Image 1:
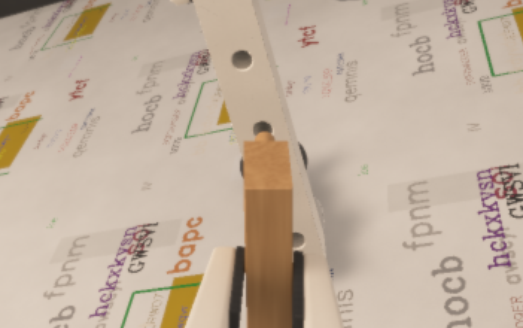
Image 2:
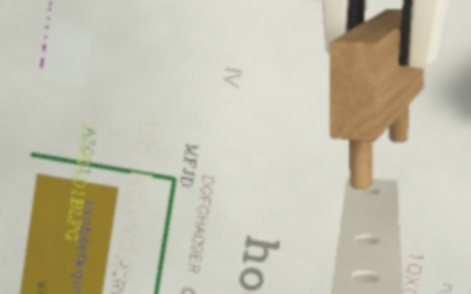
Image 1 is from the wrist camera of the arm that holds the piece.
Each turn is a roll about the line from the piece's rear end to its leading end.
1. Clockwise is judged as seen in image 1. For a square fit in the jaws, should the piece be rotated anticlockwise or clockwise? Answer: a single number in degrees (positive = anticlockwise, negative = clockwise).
-3
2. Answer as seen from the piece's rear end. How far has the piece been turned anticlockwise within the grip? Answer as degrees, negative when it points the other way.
3
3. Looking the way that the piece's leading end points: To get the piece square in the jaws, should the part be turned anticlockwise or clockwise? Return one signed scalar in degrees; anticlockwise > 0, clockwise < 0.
-3
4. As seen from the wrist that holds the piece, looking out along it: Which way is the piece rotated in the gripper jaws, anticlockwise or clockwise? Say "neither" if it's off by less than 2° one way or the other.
anticlockwise
